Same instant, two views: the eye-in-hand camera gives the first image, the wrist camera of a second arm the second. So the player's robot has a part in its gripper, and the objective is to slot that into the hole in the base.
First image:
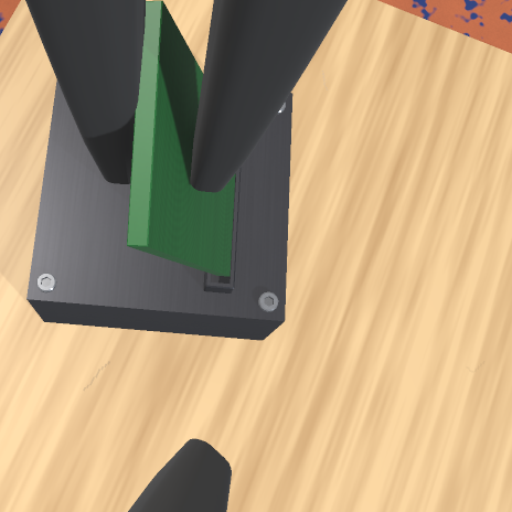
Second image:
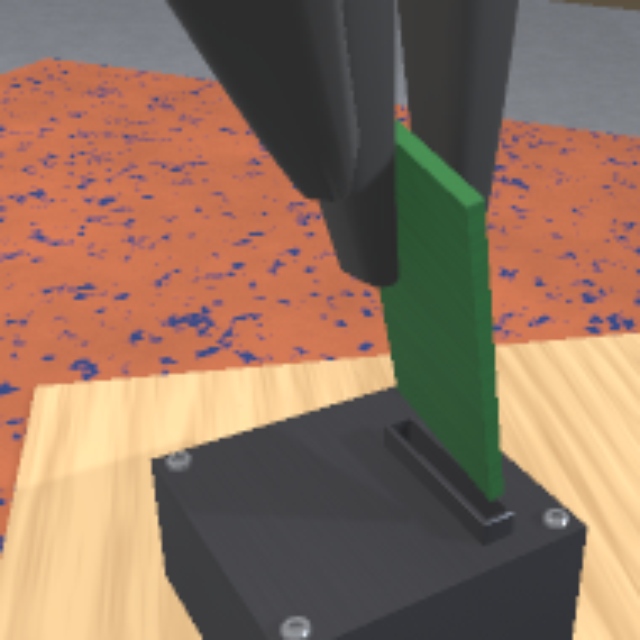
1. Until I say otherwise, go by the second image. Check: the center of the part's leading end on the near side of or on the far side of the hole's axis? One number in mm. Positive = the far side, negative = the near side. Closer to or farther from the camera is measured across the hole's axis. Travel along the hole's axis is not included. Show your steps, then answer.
The second image: leading end at [447, 439], hole at [445, 465]
The first image: leading end at [227, 205], hole at [224, 213]
Let g be the gap along the axis, d the offset away from the second image's camera, and s the offset to the right in the second image
s ≈ 0.2 mm
In the second image it looks 6.3 mm out along the axis: 0.8 g + 0.59 d = 6.3
In the first image it looks 2.6 mm out along the axis: 0.35 g + 0.88 d - 0.3 s = 2.6
Solving: g = 8.0 mm, d = -0.2 mm
Answer: -0.2

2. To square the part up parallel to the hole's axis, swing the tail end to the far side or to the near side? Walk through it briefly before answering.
If it were straight, the part would be seen about 55° from end-on
It's seen about 37° from end-on
Its tail end leans 55 - 37 = 18° to the near side, so its leading end points to the far side
Answer: Far side

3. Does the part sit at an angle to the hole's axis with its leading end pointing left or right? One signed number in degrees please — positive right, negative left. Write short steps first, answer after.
Leading end at [447, 439]
50 mm back along its center line: [429, 296]
If it were straight, that would be at [456, 253]
The difference has a component of 24.1 px left
At about 4.66 px/mm, that's 24.1 / 4.66 = 5.2 mm
Its tail end leans asin(5.2 / 50) = 6° that way, so its leading end points right
Answer: 6

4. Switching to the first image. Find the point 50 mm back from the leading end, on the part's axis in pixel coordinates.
[193, 170]

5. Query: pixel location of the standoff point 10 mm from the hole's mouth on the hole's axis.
[228, 202]

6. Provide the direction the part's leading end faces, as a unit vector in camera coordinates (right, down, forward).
[0.24, 0.07, 0.97]

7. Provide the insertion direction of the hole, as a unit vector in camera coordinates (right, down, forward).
[-0.04, 0.26, 0.96]

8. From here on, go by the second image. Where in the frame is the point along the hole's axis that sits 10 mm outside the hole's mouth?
[447, 432]

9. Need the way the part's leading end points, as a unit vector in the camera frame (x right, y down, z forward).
[0.03, 0.68, 0.74]

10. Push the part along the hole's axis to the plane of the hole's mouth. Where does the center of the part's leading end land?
[446, 466]

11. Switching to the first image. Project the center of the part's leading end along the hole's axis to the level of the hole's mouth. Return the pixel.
[224, 214]

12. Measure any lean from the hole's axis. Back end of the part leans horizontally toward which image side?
Left
